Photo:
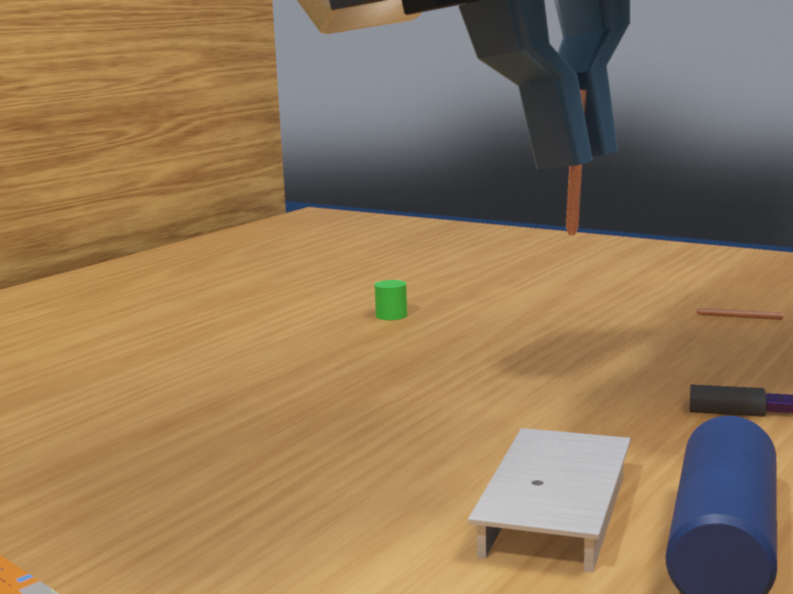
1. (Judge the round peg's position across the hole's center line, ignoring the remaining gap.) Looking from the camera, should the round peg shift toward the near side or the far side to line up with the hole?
Near side

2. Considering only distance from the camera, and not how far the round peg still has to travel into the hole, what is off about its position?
It is too far from the camera

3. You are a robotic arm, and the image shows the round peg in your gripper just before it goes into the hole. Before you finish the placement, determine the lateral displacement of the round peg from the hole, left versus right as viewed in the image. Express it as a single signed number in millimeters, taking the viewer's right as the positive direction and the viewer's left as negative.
+11.2 mm

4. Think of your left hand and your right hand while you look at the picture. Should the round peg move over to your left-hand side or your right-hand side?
It should move over to the left-hand side.

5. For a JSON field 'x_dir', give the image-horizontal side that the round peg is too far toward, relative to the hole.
right

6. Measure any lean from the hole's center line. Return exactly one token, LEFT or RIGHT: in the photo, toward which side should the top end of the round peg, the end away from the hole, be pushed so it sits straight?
LEFT

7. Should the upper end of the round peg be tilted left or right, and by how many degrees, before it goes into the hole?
Left, 3 degrees

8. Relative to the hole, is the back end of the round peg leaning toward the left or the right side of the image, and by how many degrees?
Toward the right side, 3 degrees
